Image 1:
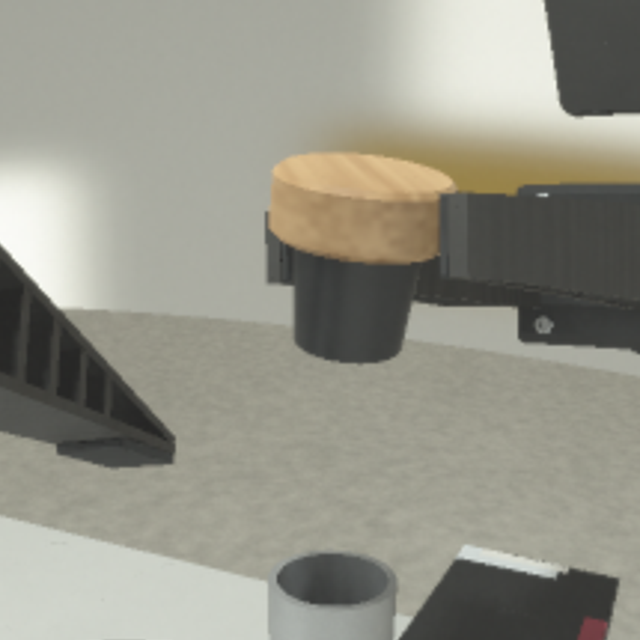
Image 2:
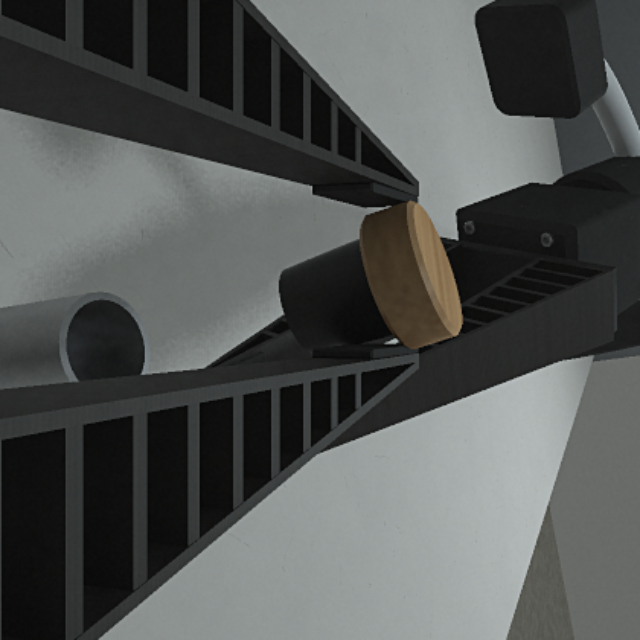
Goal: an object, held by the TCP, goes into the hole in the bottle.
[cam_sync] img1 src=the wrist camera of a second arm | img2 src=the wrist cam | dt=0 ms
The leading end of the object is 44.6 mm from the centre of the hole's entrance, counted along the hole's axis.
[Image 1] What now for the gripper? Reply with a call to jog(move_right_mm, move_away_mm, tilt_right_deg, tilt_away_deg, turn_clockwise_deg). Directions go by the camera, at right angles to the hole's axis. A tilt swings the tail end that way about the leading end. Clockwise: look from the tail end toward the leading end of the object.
jog(-1.4, 0.6, -4, 11, 0)
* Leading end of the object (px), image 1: (347, 340)
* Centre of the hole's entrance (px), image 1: (332, 578)
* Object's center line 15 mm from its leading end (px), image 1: (357, 254)
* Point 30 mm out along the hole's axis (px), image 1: (336, 422)
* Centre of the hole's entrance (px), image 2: (108, 348)
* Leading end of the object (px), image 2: (302, 311)
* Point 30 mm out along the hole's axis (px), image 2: (238, 328)
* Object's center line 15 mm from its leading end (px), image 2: (373, 288)
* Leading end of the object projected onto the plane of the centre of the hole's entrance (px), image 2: (106, 341)
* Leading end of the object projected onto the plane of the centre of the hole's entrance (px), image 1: (340, 580)
